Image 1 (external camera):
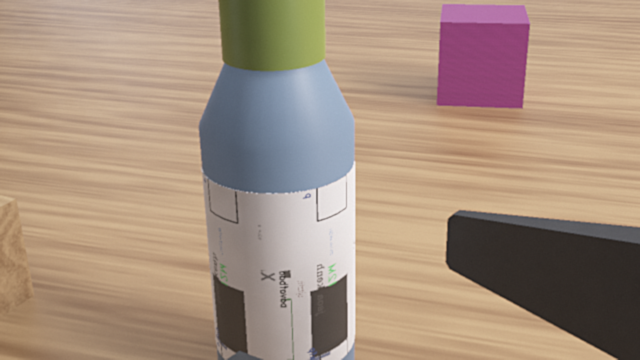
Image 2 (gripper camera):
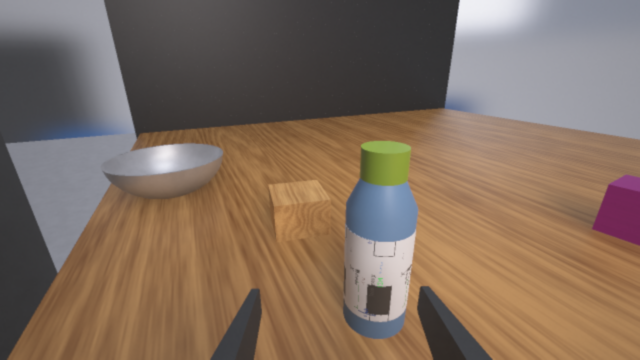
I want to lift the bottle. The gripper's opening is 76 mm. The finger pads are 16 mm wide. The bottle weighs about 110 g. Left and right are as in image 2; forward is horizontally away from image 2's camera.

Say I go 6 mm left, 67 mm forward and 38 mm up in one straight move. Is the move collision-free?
No.
